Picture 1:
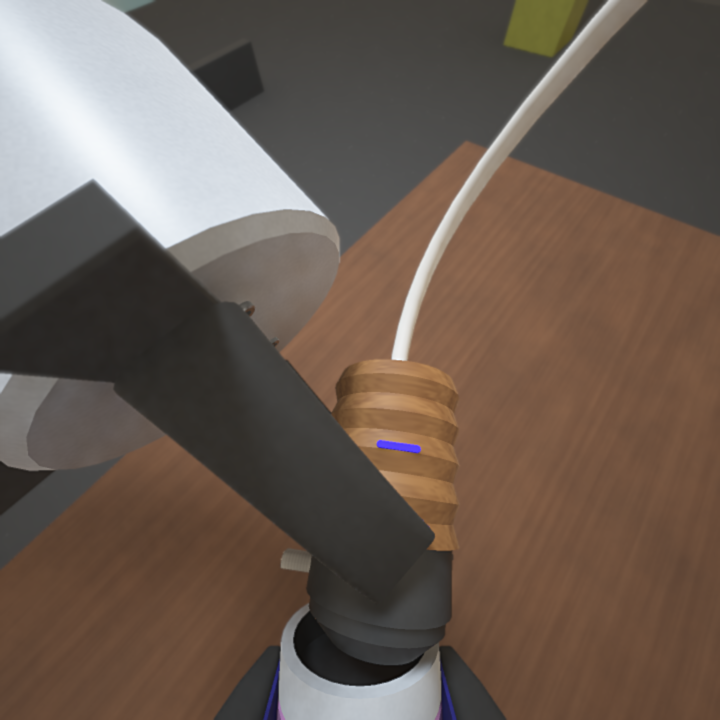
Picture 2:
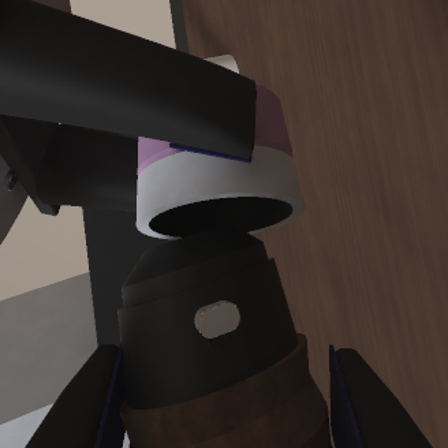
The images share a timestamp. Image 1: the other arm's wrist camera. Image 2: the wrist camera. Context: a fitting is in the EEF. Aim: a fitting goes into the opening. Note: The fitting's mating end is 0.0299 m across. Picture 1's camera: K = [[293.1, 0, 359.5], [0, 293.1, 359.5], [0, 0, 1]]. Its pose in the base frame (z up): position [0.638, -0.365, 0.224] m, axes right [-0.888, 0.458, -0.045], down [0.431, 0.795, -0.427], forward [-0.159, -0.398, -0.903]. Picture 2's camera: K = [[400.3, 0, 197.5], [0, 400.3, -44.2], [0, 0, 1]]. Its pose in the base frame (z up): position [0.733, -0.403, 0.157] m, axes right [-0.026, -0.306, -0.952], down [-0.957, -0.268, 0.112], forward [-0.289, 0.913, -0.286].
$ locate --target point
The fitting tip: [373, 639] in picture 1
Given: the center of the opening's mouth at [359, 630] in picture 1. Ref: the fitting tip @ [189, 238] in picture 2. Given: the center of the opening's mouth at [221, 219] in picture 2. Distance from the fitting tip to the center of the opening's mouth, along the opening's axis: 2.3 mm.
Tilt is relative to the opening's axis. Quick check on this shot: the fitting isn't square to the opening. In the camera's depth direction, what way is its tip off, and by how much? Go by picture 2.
Toward the camera, 9.0°
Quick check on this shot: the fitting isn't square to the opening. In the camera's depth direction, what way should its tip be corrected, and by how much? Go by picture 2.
Away from the camera, 9.0°
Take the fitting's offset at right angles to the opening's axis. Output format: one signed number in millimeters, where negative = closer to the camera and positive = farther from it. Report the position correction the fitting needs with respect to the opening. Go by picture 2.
-2
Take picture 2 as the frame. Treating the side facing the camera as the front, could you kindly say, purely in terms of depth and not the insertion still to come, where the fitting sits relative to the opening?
Behind it
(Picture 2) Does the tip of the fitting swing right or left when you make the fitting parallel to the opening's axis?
Right
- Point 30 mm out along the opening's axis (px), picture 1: [359, 493]
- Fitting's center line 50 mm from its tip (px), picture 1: [393, 412]
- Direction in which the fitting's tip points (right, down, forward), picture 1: [-0.14, 0.91, -0.40]
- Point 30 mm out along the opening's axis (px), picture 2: [244, 437]
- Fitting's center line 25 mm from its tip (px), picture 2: [222, 406]
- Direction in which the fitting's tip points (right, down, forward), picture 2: [-0.25, -0.77, 0.59]
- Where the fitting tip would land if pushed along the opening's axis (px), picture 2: [188, 225]
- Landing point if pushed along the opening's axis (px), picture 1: [373, 652]
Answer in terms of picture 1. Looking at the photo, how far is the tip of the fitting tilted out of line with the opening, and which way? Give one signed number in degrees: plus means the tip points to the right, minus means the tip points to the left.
-7.6°
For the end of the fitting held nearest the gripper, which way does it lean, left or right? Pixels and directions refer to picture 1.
right
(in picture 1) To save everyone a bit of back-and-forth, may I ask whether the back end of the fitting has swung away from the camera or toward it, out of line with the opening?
Away
